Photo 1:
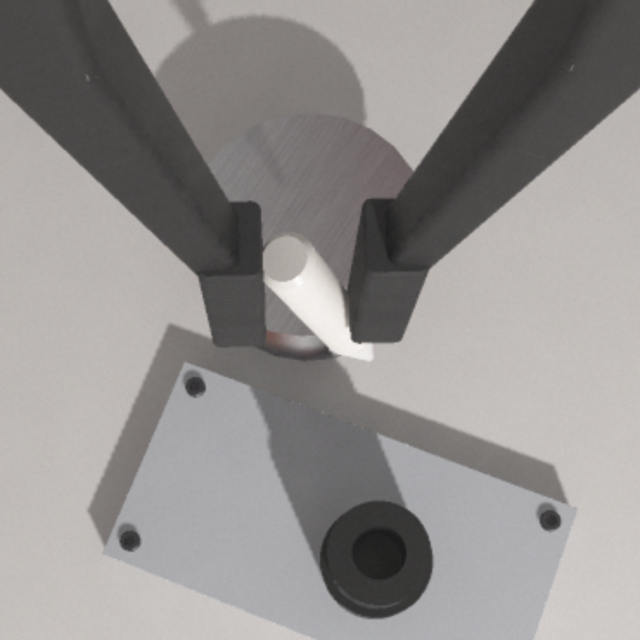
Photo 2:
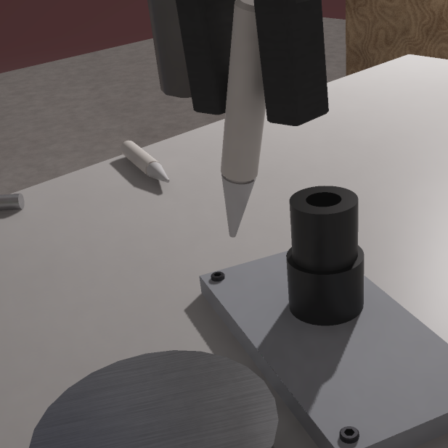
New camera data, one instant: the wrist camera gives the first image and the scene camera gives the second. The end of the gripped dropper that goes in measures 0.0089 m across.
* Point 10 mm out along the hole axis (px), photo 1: (380, 548)
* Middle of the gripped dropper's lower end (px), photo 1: (369, 357)
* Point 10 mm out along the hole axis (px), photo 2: (322, 169)
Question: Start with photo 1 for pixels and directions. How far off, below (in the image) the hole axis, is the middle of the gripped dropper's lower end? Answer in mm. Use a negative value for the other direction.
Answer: -40.7
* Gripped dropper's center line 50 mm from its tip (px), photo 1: (305, 283)
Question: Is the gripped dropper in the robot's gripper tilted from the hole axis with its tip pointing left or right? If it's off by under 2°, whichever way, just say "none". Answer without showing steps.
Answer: Right
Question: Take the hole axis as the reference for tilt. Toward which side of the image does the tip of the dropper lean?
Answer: Right
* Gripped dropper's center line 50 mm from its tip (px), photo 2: (251, 55)
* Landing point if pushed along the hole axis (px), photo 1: (368, 363)
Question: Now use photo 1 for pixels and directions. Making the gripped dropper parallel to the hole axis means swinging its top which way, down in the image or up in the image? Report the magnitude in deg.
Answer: Up, 1°
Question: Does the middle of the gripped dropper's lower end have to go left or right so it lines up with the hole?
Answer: Right
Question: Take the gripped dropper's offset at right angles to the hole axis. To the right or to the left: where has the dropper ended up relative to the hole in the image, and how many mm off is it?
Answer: To the left, 1.6 mm
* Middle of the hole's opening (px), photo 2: (323, 199)
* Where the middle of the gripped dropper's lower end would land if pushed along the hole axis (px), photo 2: (234, 250)
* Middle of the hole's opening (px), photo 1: (379, 552)
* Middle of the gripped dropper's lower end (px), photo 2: (232, 235)
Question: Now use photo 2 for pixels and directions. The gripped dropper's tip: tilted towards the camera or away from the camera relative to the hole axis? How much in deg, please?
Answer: Away, 9°
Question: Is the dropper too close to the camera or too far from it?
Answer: Too close
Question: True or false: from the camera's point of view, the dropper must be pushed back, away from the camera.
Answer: True
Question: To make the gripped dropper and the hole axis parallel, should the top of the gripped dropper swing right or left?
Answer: Left
